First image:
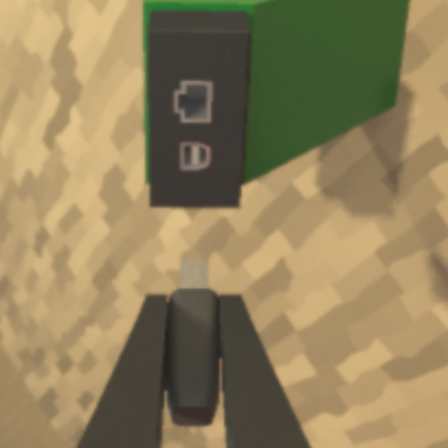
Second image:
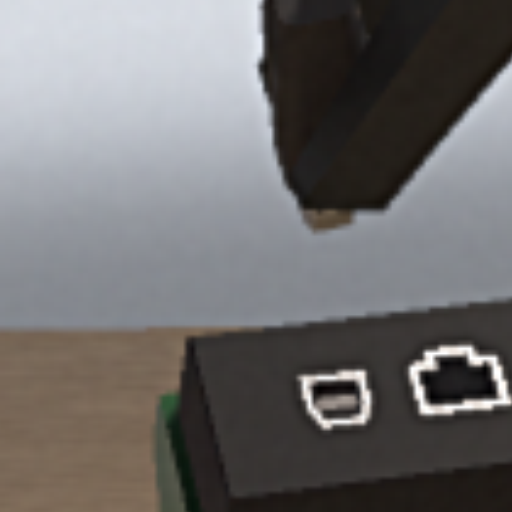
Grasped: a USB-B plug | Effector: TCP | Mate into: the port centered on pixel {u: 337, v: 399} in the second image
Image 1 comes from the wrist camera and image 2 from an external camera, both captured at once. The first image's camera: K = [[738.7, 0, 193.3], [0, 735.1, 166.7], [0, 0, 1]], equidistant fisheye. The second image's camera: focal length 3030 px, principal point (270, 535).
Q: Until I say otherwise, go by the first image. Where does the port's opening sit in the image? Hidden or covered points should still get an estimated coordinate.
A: (195, 156)
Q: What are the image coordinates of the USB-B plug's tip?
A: (194, 269)
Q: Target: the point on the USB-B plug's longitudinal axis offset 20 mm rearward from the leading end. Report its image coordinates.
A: (193, 326)
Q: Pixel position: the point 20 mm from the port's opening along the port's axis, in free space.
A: (195, 188)
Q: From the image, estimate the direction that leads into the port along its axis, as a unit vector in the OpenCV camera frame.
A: [0.00, -0.50, 0.87]
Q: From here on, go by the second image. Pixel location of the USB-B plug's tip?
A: (328, 209)
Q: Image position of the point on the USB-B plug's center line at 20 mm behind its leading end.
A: (321, 123)
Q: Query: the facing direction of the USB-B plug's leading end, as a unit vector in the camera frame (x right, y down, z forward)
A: [0.06, 0.50, 0.87]
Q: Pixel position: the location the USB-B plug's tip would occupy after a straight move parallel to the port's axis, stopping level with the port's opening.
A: (288, 405)
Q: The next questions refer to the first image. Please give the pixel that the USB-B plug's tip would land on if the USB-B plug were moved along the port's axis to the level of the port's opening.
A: (194, 177)
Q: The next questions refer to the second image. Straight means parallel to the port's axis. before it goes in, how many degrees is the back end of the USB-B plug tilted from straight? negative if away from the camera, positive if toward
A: +3°
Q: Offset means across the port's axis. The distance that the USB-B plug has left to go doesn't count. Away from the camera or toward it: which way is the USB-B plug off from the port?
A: toward
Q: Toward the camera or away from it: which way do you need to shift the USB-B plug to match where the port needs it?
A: Away
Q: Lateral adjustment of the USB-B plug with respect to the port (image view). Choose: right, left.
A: Right
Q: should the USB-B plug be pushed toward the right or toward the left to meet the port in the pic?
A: toward the right
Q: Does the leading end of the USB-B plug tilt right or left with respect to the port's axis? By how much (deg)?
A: right, 9 degrees
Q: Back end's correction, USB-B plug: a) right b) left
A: a
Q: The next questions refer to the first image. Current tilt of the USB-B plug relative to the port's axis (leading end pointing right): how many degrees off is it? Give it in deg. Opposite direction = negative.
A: 1
